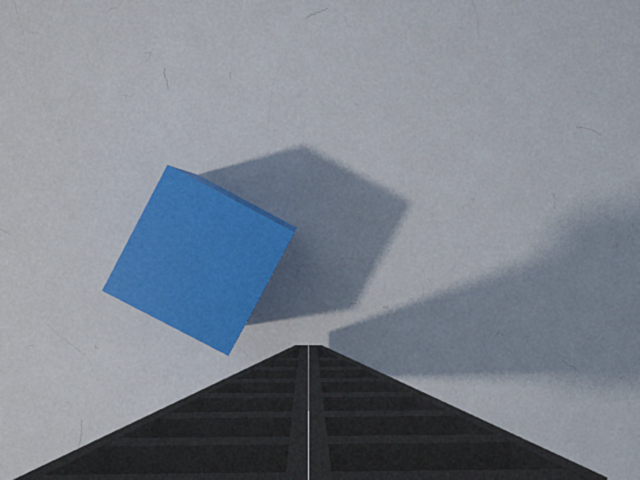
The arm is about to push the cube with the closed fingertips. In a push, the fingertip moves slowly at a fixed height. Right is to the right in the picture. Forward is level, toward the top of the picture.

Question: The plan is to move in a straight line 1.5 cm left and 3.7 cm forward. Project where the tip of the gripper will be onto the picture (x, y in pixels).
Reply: (260, 247)

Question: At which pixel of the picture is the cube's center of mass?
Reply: (211, 255)

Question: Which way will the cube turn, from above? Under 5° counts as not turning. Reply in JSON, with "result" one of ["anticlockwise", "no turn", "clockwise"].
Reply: {"result": "anticlockwise"}

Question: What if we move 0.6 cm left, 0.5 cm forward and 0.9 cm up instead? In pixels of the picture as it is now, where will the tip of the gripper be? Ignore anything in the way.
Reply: (287, 359)

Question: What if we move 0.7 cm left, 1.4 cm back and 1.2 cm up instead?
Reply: (284, 427)
